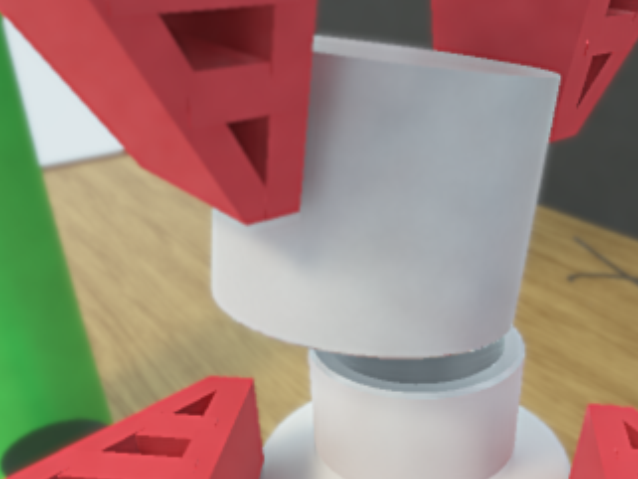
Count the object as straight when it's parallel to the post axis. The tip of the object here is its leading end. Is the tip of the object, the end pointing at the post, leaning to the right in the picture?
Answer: No
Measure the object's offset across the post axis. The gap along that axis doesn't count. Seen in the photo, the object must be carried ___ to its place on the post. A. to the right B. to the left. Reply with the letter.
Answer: A
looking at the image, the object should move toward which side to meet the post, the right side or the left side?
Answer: the right side
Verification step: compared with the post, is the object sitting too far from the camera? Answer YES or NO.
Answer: NO
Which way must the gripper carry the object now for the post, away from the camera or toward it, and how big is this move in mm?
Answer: Away from the camera, 2.8 mm.
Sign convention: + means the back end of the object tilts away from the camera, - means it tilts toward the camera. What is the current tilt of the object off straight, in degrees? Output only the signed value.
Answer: +6
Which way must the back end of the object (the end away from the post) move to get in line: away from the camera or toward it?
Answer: Toward it
